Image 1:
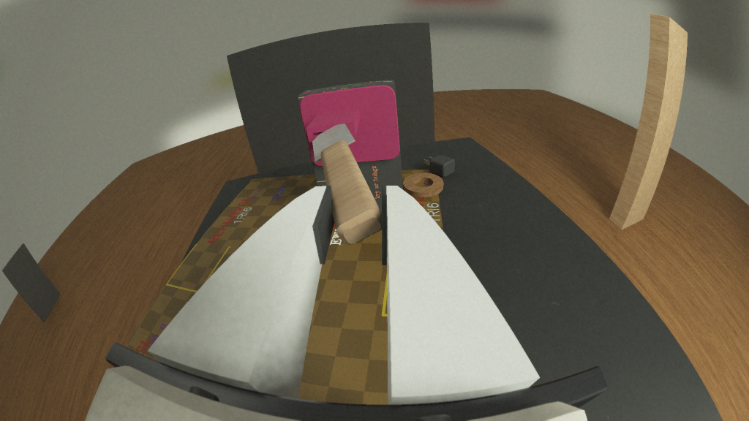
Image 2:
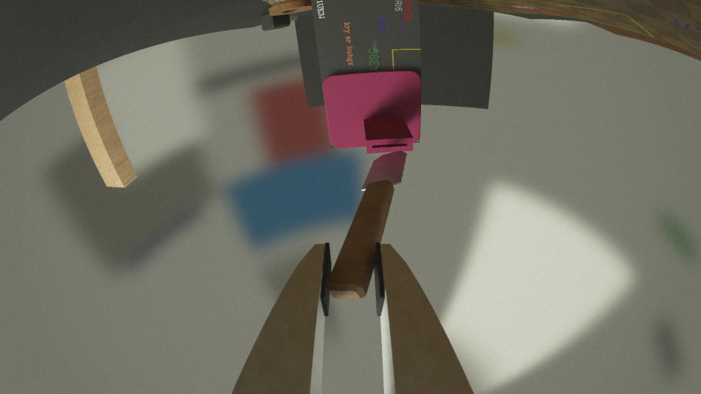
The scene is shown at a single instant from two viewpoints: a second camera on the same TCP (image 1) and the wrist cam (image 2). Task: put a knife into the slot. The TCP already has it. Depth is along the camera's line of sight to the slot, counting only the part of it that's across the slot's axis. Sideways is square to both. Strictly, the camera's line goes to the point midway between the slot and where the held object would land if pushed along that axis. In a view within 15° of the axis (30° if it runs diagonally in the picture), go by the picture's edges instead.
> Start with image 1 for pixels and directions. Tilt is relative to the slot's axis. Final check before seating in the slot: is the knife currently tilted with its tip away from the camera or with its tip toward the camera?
It is tilted with its tip 9° away from the camera.

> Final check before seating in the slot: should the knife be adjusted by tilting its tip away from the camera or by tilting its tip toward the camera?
It should be adjusted by tilting its tip 9° toward the camera.

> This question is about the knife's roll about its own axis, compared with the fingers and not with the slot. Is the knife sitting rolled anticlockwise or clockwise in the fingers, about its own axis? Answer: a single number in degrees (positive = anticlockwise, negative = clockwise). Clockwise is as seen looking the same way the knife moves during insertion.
+23

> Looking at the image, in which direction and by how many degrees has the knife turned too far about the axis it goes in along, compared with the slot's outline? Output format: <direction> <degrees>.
counterclockwise 18

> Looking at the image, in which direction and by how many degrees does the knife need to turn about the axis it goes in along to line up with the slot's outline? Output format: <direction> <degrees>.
clockwise 18

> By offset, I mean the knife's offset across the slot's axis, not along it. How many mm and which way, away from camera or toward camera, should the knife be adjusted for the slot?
3 mm away from the camera.

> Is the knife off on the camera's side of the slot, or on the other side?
the camera's side

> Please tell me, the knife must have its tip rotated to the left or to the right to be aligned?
To the right.

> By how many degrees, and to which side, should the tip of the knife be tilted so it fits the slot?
12° to the right
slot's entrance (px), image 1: (330, 132)
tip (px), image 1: (327, 130)
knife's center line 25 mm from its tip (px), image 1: (331, 140)
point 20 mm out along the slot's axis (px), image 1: (325, 141)
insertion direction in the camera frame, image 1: [0.02, -0.57, 0.82]
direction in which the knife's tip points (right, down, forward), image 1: [-0.25, -0.54, 0.80]
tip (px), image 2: (391, 152)
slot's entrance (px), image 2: (389, 145)
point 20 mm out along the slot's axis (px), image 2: (393, 157)
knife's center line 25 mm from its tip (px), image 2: (386, 169)
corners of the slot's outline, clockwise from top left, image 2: (372, 145), (407, 143), (407, 145), (372, 148)
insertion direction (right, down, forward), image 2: [0.00, -0.60, 0.80]
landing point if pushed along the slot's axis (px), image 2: (390, 149)
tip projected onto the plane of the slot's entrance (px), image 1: (329, 127)
